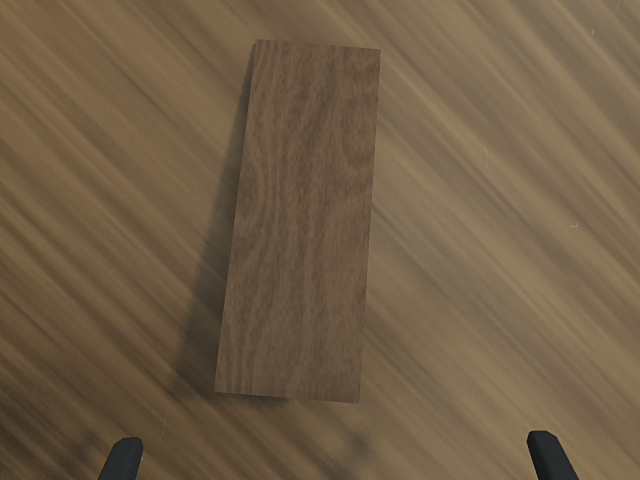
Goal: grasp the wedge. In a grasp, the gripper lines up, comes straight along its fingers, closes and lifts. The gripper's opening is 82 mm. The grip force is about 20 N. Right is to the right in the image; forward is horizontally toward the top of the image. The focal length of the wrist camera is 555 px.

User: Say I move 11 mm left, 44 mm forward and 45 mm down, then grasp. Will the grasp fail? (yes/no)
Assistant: no

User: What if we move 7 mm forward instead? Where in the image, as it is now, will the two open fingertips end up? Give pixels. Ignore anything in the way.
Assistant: [140, 414] and [529, 408]

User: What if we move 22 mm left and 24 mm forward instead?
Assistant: [32, 336] and [427, 329]

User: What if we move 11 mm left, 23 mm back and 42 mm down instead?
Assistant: [154, 442] and [433, 437]

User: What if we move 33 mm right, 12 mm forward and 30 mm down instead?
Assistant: [304, 341] and [618, 335]

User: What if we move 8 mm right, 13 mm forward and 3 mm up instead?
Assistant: [171, 390] and [574, 383]

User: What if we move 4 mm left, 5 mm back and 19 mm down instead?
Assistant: [151, 421] and [482, 415]

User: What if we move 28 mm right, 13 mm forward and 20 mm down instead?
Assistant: [279, 351] and [616, 344]
